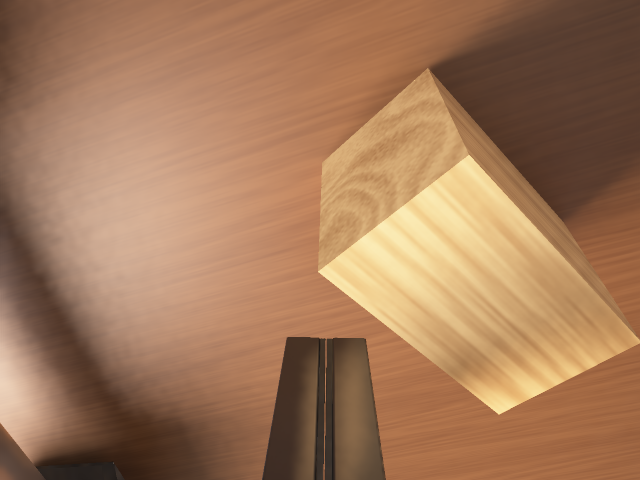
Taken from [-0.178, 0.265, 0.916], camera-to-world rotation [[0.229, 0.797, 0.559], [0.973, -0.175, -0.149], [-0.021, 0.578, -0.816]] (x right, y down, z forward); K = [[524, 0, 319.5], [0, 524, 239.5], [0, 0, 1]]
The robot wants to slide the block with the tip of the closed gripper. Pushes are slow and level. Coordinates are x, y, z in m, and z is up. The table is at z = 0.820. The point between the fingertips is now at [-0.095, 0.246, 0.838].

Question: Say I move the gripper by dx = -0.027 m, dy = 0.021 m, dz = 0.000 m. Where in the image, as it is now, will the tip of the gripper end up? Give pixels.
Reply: [405, 237]

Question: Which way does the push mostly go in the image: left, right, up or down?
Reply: up

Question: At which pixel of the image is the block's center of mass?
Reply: [463, 242]

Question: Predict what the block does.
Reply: It slides, and turns clockwise by about 15° (seen from above).

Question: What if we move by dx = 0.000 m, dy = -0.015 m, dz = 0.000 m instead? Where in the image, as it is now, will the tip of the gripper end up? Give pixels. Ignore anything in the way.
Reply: [260, 362]

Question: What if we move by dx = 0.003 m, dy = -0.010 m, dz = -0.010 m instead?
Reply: [286, 334]

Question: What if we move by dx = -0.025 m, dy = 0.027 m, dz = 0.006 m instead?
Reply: [442, 256]
